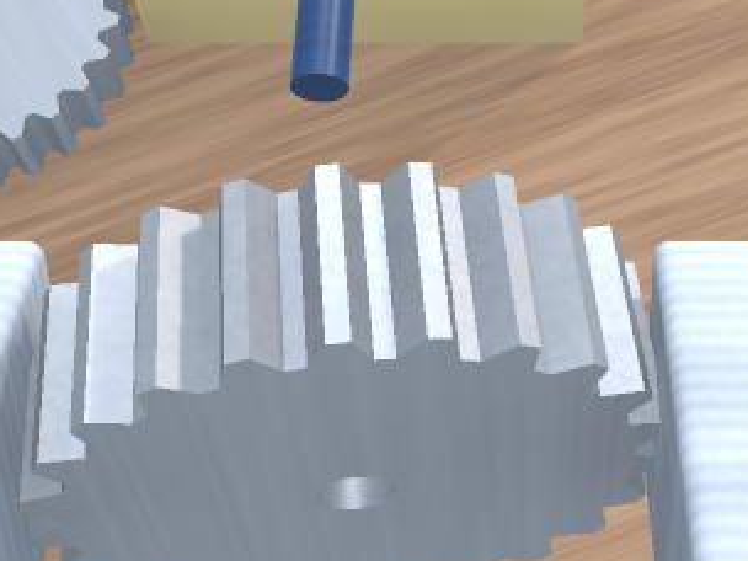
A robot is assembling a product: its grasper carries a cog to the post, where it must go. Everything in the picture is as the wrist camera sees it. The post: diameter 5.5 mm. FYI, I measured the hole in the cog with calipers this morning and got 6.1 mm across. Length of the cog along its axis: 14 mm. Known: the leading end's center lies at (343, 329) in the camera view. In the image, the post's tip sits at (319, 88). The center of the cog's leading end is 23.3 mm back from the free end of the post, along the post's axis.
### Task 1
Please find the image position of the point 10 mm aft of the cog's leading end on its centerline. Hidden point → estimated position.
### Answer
(352, 447)

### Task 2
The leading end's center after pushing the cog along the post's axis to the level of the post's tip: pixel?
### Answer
(359, 80)

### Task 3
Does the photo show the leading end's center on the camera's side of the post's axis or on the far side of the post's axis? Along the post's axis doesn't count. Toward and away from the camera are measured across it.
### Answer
Camera's side

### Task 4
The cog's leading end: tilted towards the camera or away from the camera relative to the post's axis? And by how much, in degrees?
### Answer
7.6° away

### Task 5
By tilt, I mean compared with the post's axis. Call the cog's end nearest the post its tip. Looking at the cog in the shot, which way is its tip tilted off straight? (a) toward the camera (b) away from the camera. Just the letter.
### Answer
b

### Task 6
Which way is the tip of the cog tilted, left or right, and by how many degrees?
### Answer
Left, 6.9 degrees

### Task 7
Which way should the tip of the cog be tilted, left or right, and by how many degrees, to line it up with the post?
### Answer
Right, 6.9 degrees

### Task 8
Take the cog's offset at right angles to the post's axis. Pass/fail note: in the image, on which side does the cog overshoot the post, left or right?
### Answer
Right

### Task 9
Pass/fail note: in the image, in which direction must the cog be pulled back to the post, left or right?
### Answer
Left
